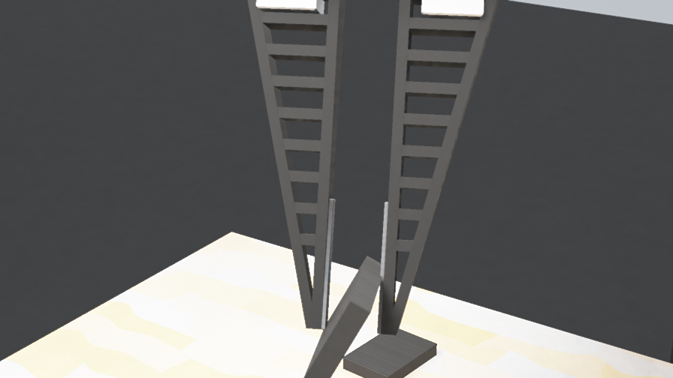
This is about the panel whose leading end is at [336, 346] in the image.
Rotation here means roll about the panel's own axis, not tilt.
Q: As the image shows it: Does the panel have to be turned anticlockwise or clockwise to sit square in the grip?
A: Anticlockwise

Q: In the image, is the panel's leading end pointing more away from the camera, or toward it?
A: Toward
